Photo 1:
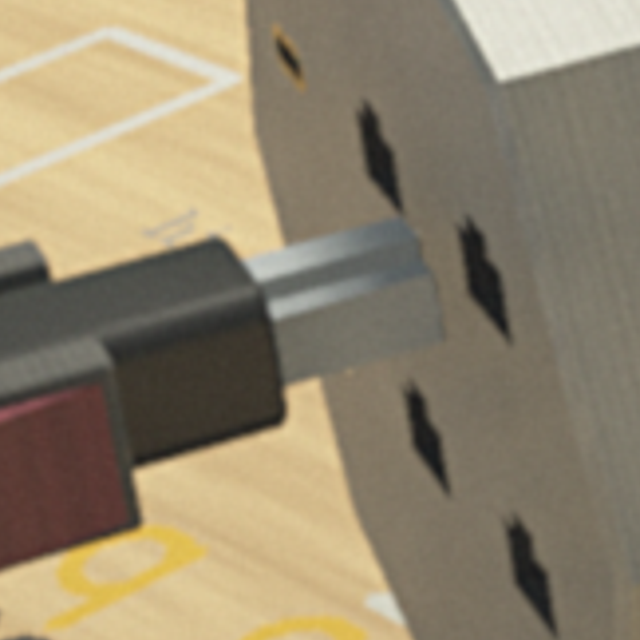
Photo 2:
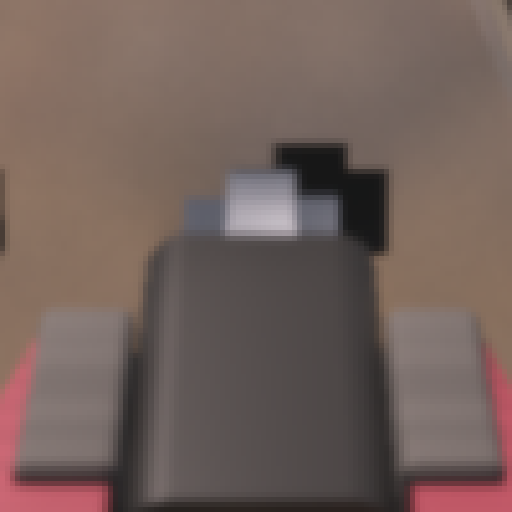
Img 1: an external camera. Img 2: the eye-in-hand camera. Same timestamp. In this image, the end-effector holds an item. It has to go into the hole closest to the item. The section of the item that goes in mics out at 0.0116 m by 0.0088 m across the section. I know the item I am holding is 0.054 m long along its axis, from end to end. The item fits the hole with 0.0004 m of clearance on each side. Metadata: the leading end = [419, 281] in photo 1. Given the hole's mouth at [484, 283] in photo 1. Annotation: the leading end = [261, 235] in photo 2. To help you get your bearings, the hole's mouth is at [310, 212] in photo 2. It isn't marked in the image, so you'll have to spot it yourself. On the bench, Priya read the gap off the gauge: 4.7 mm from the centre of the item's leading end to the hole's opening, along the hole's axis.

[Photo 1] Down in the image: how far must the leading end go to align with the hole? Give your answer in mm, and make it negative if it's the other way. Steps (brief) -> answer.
Leading end at [419, 281], hole at [484, 283]
Gap along the axis ≈ 4.7 mm
Pushed straight in, it lands at [469, 267]
Its miss has a component of 19.7 px up in the image
Scale that way ≈ 11.46 px/mm
Offset = 19.7 / 11.46 = 1.7 mm
=> 1.7
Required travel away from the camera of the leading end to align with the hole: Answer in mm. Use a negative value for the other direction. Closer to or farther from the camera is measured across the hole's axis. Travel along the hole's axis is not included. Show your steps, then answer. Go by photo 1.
Photo 1: leading end at [419, 281], hole at [484, 283]
Photo 2: leading end at [261, 235], hole at [310, 212]
Let g be the gap along the axis, d the offset away from photo 1's camera, and s the offset downward in photo 1
s ≈ -1.7 mm
In photo 1 it looks 5.4 mm out along the axis: 0.97 g + 0.23 d = 5.4
In photo 2 it looks -3.9 mm across the axis (right is positive): -0.92 d + 0.4 s = -3.9
Solving: g = 4.7 mm, d = 3.5 mm
=> -3.5
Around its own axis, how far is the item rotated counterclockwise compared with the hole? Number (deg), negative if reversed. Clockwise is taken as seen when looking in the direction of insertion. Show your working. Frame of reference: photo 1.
Across its leading end, its midline runs from [412, 236] to [427, 326]
Matched to the hole, that would run from [412, 236] to [427, 326]
So it's rolled about 0°
=> 0
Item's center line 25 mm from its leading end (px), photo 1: [144, 360]
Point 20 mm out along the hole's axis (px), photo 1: [264, 347]
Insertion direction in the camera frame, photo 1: [0.91, -0.25, 0.33]
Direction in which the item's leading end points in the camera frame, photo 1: [0.91, -0.25, 0.33]
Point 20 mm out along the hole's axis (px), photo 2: [315, 319]
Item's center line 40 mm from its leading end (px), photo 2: [260, 485]
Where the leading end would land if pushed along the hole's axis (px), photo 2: [261, 212]
